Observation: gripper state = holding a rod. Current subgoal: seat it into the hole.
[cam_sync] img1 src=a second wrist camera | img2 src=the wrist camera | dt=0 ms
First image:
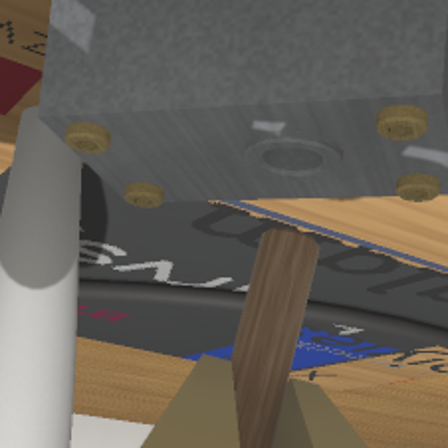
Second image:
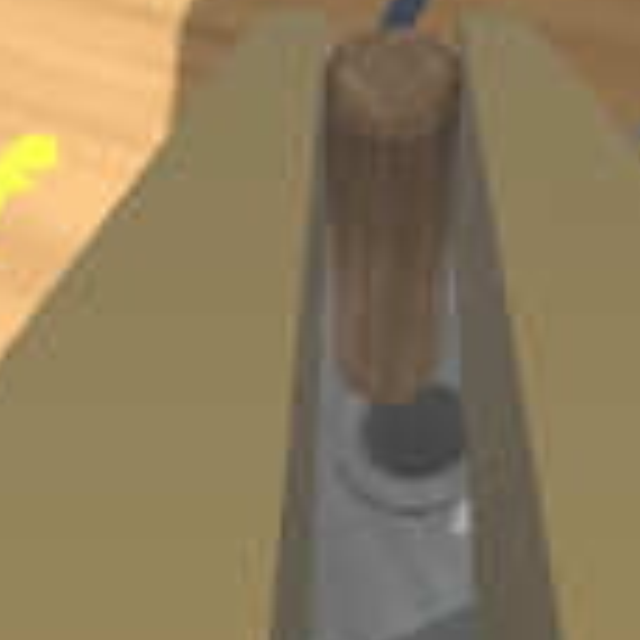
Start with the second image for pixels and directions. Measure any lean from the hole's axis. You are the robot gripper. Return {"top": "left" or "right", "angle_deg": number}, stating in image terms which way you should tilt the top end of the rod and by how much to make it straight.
{"top": "left", "angle_deg": 8}

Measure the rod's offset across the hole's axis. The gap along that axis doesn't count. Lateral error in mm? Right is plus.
-0.8 mm

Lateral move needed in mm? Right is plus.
0.8 mm

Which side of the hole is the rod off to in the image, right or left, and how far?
Left, 0.8 mm
